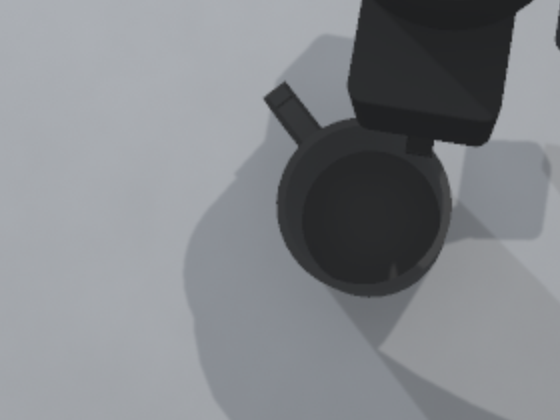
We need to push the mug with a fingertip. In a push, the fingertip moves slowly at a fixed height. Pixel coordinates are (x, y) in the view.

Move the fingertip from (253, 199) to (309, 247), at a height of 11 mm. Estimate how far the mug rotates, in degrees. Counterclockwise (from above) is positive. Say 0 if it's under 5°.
18
